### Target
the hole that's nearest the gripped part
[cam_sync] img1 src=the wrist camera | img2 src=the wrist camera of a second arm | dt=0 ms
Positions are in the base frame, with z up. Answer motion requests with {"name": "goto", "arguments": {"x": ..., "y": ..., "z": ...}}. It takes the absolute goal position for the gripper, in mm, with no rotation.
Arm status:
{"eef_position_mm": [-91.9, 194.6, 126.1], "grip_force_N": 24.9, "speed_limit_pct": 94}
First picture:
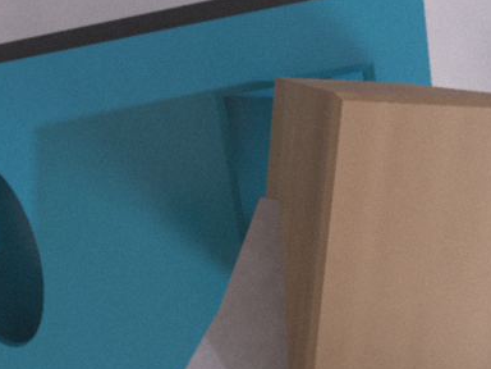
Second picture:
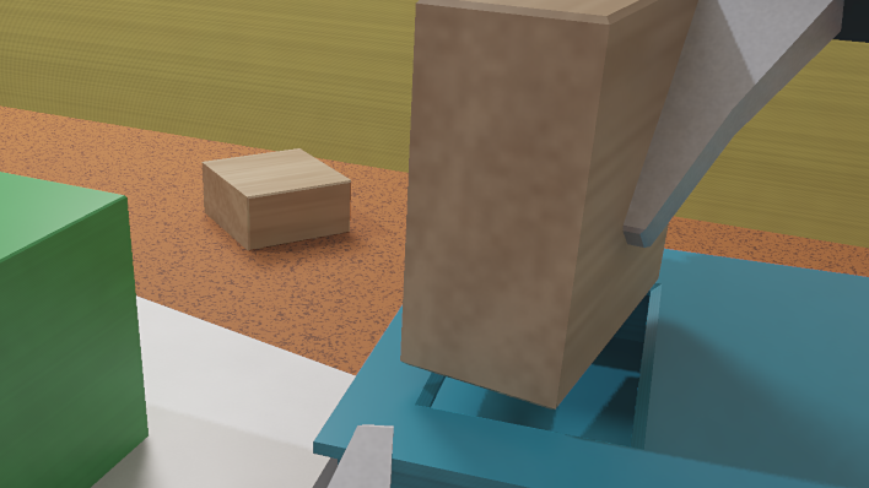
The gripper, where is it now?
[-91.9, 194.6, 126.1]
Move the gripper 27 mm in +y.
{"name": "goto", "arguments": {"x": -91.9, "y": 221.6, "z": 126.1}}
